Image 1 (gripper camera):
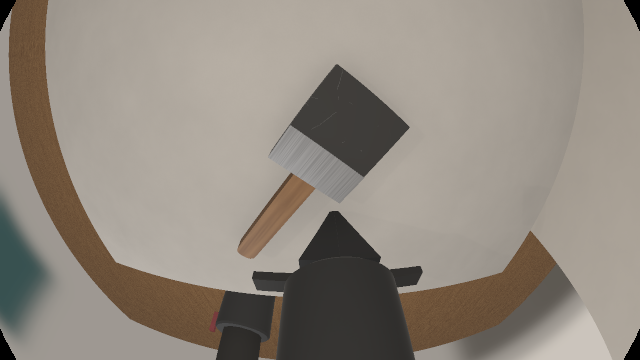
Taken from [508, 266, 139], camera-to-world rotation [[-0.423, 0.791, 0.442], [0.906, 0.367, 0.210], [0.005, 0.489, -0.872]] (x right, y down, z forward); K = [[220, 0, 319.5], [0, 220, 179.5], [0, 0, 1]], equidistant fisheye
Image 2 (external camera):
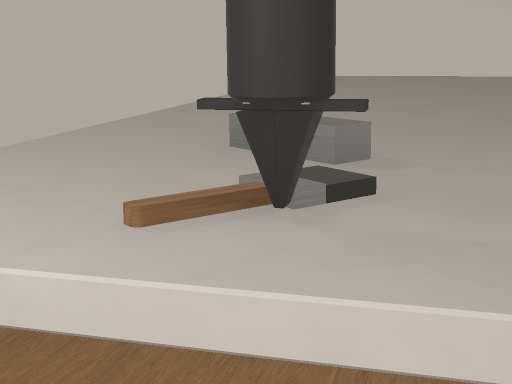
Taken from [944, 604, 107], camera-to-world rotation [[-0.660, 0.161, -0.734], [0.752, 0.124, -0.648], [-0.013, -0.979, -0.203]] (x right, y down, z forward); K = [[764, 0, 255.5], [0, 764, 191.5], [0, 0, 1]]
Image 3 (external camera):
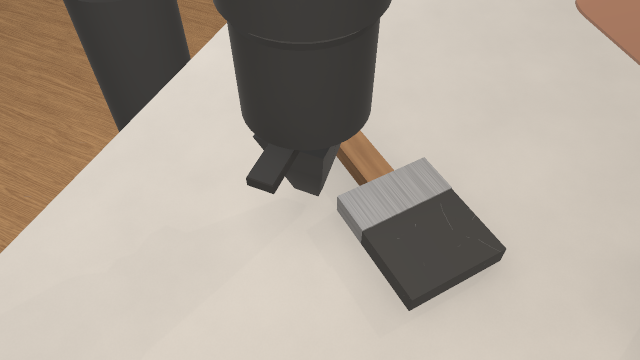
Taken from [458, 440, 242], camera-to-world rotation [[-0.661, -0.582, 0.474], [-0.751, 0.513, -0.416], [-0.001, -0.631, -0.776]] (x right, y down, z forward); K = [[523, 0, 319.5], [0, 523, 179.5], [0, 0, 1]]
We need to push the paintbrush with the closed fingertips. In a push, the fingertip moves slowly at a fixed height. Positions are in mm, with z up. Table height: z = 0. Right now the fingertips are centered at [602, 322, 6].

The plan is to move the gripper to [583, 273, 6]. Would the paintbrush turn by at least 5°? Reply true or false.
true

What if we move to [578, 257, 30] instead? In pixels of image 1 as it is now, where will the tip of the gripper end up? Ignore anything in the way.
[254, 178]

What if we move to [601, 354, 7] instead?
[367, 230]
